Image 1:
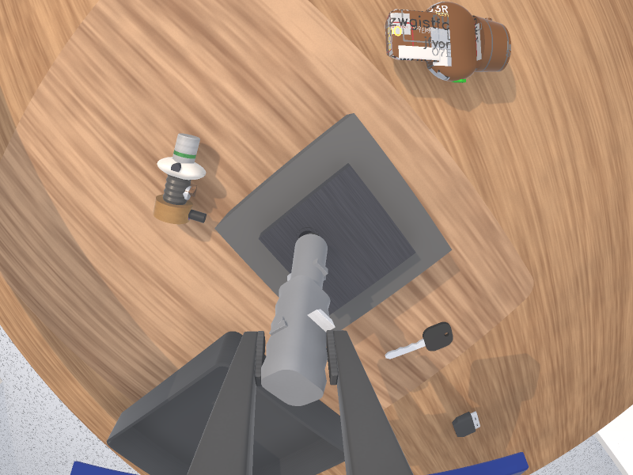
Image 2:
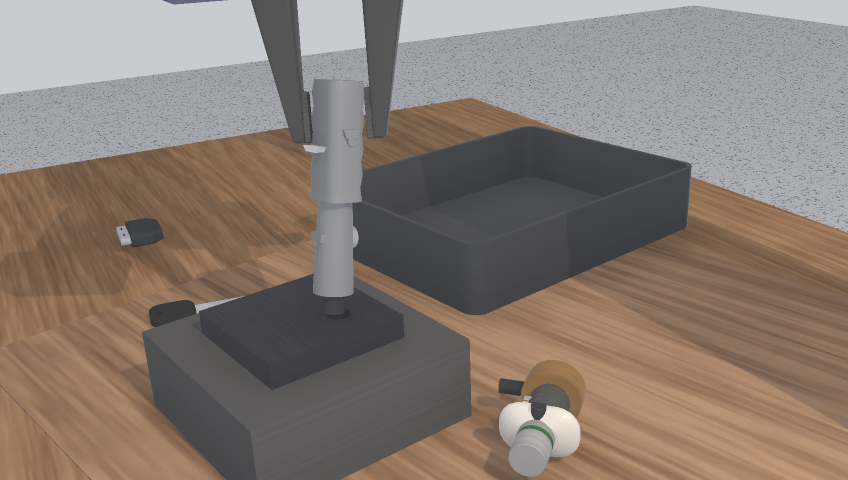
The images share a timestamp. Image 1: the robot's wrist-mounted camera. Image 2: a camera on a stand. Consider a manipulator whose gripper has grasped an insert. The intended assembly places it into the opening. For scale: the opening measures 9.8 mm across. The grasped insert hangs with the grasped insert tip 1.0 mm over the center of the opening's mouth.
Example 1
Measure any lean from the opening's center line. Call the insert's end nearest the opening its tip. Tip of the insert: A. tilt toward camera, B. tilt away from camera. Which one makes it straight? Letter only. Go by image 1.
B
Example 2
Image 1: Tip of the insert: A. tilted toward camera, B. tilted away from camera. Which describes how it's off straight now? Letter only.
A
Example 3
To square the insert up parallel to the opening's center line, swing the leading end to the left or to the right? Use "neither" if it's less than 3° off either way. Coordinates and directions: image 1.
left
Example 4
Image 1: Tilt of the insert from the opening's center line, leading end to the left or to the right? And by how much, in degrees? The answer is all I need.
right, 5°
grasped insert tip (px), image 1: [312, 240]
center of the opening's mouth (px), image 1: [307, 239]
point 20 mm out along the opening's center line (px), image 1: [307, 253]
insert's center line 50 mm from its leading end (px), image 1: [303, 303]
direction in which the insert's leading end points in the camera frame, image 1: [0.06, -0.50, 0.87]
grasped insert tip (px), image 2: [332, 311]
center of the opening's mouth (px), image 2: [338, 313]
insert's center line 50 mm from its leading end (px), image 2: [335, 188]
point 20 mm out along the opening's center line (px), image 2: [335, 268]
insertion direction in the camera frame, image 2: [0.04, 0.93, 0.38]
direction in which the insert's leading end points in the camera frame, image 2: [-0.04, 0.98, 0.19]
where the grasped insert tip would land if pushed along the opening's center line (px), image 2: [332, 314]
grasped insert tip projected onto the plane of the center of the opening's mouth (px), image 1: [312, 239]
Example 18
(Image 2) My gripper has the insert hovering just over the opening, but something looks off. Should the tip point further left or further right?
Further right.
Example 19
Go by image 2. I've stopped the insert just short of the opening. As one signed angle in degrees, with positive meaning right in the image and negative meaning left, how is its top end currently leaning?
6°
